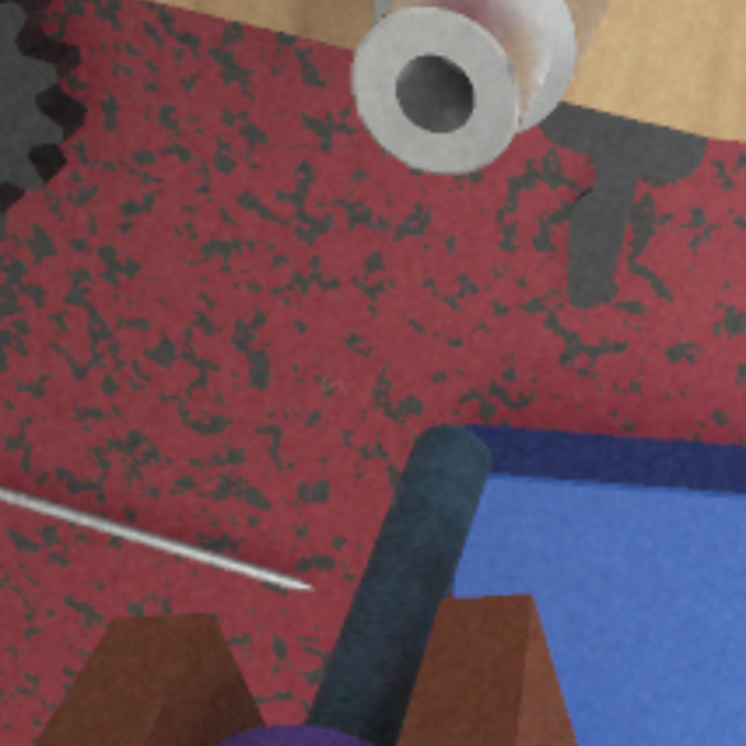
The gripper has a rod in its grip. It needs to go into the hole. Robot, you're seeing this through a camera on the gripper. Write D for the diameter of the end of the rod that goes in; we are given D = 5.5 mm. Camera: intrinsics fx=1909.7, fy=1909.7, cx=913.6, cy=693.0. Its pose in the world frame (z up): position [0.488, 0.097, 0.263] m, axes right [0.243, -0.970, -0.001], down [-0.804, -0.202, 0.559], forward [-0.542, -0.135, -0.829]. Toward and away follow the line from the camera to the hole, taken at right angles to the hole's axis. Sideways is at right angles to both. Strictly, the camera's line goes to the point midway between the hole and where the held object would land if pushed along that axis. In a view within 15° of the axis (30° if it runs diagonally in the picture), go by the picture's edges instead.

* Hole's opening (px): [435, 94]
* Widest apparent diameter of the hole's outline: 84 px
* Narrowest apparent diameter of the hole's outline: 73 px
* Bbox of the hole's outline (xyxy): [395, 54, 474, 133]
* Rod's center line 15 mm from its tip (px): [401, 595]
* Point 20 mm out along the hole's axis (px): [375, 179]
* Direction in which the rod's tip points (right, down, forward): [0.04, -0.69, 0.72]
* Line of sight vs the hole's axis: 21°
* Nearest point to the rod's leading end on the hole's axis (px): [335, 236]
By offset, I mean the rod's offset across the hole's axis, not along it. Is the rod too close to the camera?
No.
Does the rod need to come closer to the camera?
Yes.
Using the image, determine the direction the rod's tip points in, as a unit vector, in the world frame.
[0.17, 0.00, -0.98]
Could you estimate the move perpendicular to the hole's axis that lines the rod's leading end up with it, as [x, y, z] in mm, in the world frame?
[14.2, 9.2, 0.0]
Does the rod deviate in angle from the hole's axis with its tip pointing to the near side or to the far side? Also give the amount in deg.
9° to the near side
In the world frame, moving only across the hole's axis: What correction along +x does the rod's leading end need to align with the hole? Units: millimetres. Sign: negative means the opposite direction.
14
